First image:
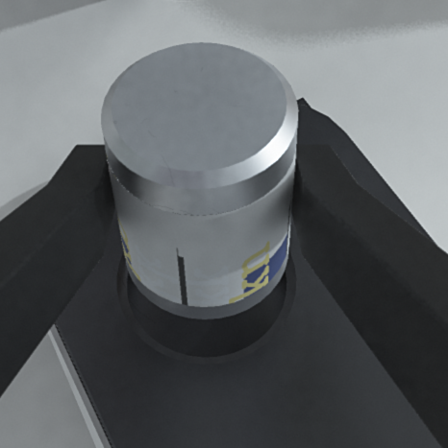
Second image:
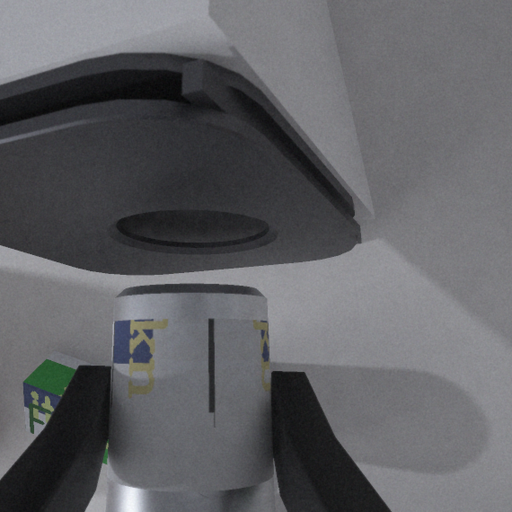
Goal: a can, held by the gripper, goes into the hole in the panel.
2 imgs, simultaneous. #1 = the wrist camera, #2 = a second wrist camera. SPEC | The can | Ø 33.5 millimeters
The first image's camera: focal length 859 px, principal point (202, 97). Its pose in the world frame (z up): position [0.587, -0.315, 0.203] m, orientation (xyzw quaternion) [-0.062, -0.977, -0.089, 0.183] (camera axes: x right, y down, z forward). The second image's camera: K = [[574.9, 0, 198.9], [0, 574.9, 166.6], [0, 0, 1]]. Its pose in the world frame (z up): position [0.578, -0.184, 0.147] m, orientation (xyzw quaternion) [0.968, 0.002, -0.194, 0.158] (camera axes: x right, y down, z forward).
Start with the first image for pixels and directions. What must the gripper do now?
Tilt the can's rear end 4 deg towards the camera, pivoting on its leading end. Then push it straight in.
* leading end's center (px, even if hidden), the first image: (206, 250)
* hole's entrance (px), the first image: (206, 277)
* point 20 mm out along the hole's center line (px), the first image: (205, 230)
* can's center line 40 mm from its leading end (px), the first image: (199, 122)
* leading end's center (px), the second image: (190, 290)
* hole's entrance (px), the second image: (192, 235)
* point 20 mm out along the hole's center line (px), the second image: (190, 324)
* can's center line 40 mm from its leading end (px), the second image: (190, 493)
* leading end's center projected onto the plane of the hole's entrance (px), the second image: (191, 234)
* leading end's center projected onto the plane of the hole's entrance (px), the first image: (207, 279)
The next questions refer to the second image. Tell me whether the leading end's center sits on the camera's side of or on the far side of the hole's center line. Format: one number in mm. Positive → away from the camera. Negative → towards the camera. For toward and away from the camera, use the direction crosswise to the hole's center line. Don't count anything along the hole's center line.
-1
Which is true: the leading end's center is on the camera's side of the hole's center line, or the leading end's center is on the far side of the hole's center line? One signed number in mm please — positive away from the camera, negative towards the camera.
-1
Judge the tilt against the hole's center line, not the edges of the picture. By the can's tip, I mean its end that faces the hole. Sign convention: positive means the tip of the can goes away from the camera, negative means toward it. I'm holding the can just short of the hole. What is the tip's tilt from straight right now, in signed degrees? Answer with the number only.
-4
